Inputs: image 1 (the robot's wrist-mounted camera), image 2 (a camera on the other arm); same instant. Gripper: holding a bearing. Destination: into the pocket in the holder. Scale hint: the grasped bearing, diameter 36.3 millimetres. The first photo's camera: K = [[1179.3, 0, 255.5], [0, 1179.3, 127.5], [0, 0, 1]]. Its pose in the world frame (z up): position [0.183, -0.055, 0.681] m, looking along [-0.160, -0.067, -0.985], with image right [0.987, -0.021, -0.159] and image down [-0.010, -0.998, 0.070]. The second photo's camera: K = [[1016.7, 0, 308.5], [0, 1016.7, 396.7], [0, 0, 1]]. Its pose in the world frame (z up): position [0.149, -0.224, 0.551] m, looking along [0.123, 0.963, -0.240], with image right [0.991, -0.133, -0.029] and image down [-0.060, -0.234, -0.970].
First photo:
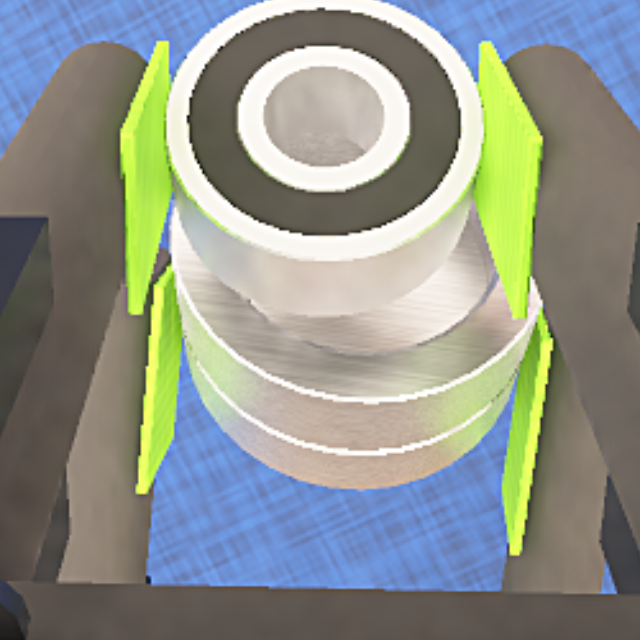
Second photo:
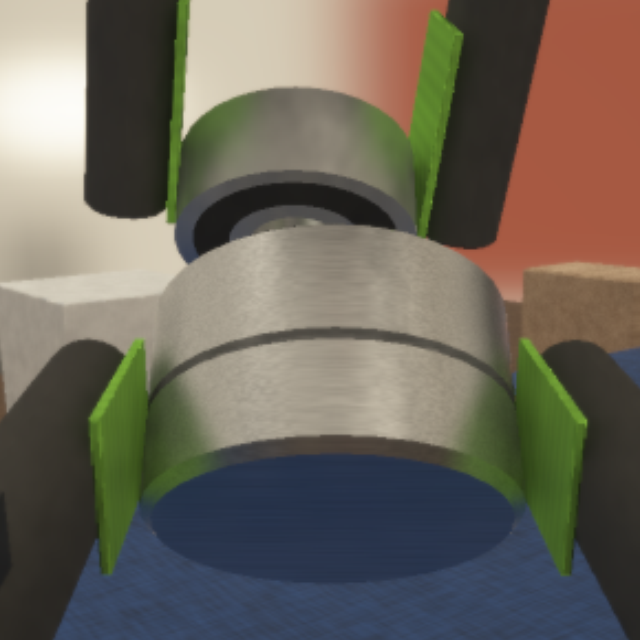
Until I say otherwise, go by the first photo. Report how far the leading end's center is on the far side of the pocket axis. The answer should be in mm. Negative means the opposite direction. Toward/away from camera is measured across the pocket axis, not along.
-3
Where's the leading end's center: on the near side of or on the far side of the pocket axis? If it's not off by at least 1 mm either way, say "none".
near side
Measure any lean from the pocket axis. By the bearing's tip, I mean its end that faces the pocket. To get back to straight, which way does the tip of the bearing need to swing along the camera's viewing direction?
Toward the camera
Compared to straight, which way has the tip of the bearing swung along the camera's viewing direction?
Away from the camera
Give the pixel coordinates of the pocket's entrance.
(360, 221)
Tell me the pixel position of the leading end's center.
(321, 180)
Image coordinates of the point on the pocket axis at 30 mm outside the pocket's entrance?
(373, 78)
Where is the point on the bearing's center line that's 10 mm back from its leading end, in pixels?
(323, 136)
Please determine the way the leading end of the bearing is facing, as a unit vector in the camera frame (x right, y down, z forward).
[0.03, 0.55, 0.84]
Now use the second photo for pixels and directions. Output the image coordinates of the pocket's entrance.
(330, 329)
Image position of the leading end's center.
(295, 243)
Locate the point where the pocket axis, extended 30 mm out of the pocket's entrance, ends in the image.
(328, 170)
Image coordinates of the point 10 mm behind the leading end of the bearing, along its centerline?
(296, 188)
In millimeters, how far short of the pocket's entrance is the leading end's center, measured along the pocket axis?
13 mm
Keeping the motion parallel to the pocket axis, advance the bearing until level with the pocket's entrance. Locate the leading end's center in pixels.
(295, 317)
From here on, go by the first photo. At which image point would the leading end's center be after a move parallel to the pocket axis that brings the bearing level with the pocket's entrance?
(319, 236)
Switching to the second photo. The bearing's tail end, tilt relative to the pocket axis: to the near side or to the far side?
near side
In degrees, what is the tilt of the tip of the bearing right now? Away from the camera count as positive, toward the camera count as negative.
+4°
